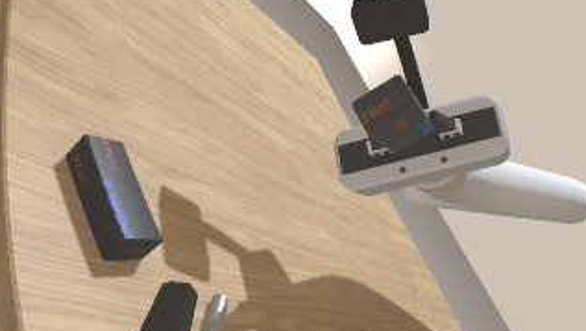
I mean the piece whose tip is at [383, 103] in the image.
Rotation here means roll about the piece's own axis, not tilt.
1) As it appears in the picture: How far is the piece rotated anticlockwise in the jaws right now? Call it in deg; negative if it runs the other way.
17
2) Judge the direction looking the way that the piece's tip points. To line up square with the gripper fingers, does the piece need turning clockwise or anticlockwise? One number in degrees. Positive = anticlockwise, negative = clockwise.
17
